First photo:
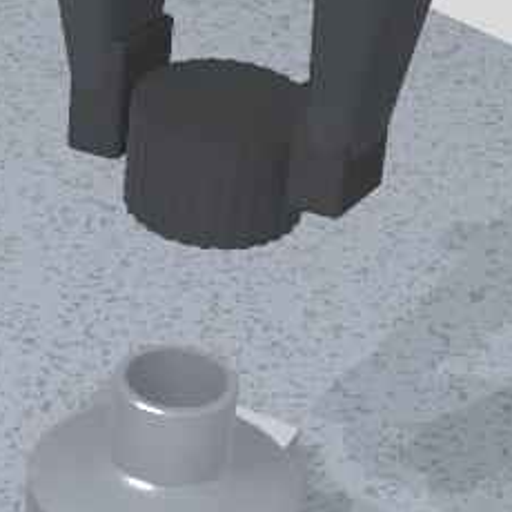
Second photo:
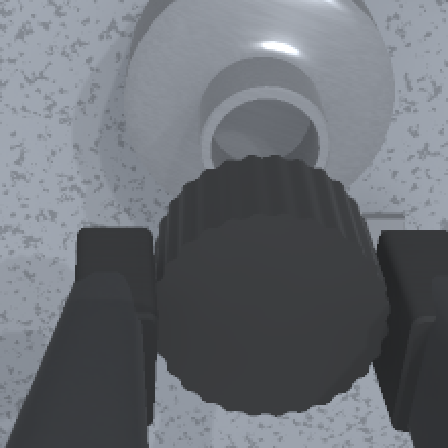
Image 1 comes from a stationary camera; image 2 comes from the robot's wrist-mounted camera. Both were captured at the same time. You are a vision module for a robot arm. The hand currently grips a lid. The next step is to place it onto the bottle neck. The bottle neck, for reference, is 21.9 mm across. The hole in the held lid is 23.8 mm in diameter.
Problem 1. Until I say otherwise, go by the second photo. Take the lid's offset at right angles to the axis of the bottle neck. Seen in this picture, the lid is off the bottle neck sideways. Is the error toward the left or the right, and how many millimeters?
Toward the left, 3 mm
